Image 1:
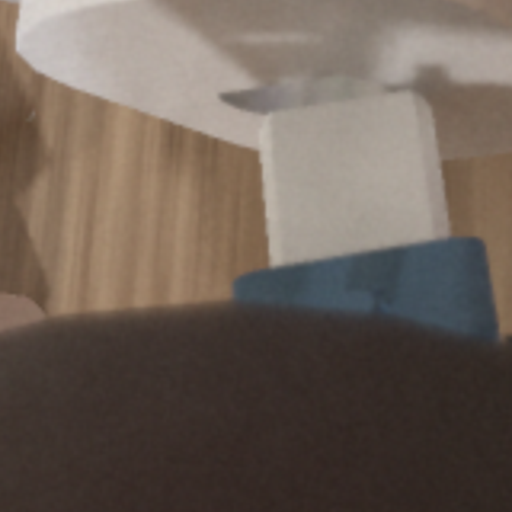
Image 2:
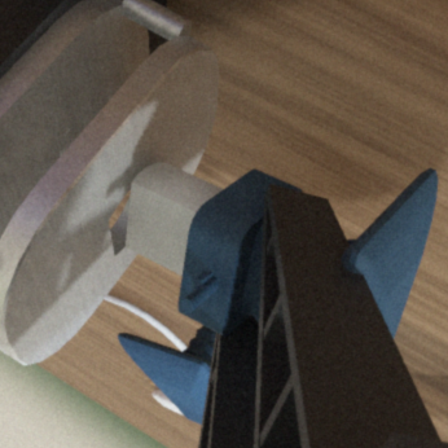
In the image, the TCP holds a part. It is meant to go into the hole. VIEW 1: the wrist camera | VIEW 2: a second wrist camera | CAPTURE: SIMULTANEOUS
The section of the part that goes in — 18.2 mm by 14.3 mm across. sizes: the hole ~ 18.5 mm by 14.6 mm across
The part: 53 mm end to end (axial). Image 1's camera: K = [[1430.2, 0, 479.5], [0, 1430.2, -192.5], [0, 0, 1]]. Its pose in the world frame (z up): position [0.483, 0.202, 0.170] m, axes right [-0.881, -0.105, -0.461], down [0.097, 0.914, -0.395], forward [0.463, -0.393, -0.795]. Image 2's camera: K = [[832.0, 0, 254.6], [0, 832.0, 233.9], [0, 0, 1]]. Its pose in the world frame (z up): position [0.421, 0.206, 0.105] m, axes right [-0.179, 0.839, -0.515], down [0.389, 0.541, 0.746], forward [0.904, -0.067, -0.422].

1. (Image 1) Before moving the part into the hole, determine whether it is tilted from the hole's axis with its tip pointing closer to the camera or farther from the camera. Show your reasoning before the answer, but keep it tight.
Tip at [345, 117]
10 mm back along its center line: [356, 210]
If it were straight, that would be at [341, 214]
The difference has a component of 2.0 px closer to the camera
At about 1.89 px/mm, that's 2.0 / 1.89 = 1.1 mm
Its rear end leans asin(1.1 / 10) = 6° that way, so its tip points farther from the camera
Answer: Farther
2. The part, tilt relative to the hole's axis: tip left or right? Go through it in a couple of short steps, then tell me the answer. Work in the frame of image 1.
Tip at [345, 117]
10 mm back along its center line: [356, 210]
If it were straight, that would be at [341, 214]
The difference has a component of 15.0 px right
At about 9.82 px/mm, that's 15.0 / 9.82 = 1.5 mm
Its rear end leans asin(1.5 / 10) = 9° that way, so its tip points left
Answer: Left
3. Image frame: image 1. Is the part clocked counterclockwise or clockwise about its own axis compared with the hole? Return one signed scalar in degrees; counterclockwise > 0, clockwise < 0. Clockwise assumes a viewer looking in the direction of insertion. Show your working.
Across its tip, its midline runs from [263, 130] to [425, 104]
Matched to the hole, that would run from [278, 141] to [415, 92]
So it's rolled about 27° clockwise
Answer: -27
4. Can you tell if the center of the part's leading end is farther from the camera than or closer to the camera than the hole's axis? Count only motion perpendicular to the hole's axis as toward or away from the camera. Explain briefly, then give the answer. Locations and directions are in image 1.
Image 1: tip at [345, 117], hole at [305, 97]
Image 2: tip at [144, 204], hole at [127, 219]
Let g be the gap along the axis, d the offset away from image 1's camera, and s the offset to the right in image 1
s ≈ 4.2 mm
In image 1 it looks 2.0 mm out along the axis: 0.97 g + 0.26 d = 2.0
In image 2 it looks -4.1 mm across the axis (down is positive): -0.57 d - 0.82 s = -4.1
Solving: g = 1.8 mm, d = 1.2 mm
Answer: Farther
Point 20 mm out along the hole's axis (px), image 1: [295, 296]
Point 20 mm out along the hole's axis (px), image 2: [214, 270]
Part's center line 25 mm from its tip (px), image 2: [253, 257]
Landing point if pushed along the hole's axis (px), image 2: [136, 199]
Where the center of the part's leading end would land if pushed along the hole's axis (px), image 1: [345, 100]
